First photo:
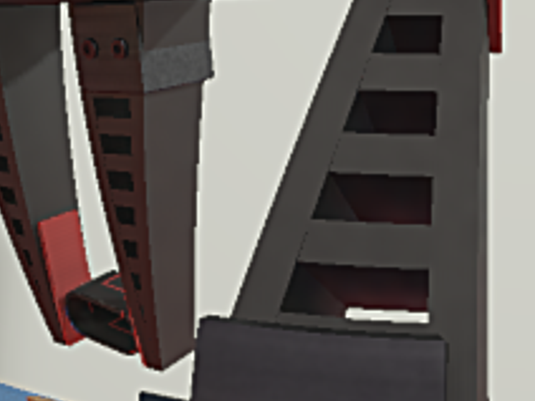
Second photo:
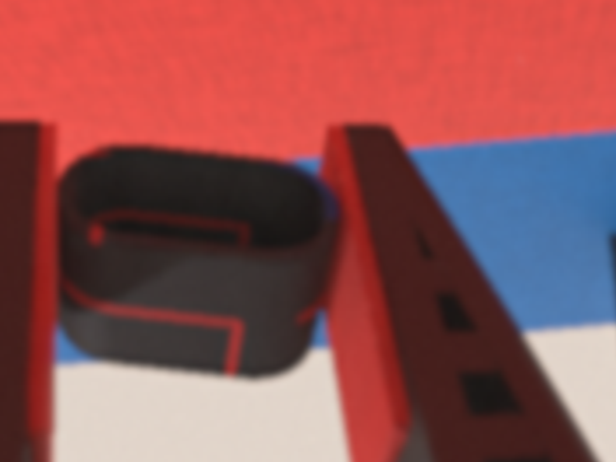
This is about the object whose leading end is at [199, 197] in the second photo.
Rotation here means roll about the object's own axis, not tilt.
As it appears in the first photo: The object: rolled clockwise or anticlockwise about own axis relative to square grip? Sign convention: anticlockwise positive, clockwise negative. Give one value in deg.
-9
